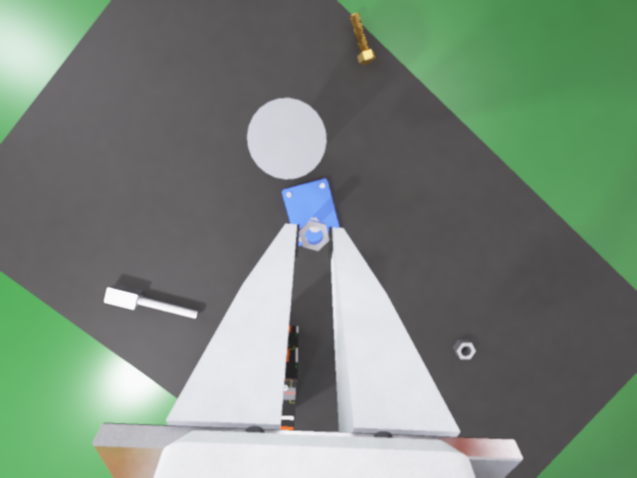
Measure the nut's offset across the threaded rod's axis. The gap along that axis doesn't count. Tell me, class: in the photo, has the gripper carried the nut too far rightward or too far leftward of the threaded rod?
It has carried it too far leftward.

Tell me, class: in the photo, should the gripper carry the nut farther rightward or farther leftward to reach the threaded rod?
It should carry it farther rightward.

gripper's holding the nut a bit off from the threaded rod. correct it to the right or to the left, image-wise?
to the right
